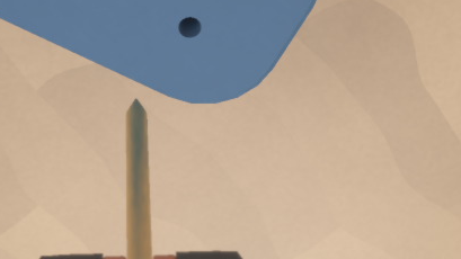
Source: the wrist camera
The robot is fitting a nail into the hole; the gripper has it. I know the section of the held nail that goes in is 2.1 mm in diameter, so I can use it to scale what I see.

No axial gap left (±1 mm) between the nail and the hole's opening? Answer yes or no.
No
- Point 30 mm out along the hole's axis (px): [205, 177]
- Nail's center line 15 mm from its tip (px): [137, 181]
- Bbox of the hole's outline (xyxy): [178, 17, 201, 37]
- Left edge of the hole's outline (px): [178, 28]
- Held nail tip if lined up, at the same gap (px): [196, 86]
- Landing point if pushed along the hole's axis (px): [134, 40]
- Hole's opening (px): [189, 27]
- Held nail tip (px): [136, 99]
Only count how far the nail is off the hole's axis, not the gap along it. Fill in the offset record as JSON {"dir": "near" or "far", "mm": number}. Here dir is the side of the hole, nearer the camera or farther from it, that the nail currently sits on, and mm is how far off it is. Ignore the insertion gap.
{"dir": "far", "mm": 1.1}
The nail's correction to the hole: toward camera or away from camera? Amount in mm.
Toward camera, 1.1 mm.
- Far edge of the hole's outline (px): [190, 37]
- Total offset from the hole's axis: 6.1 mm
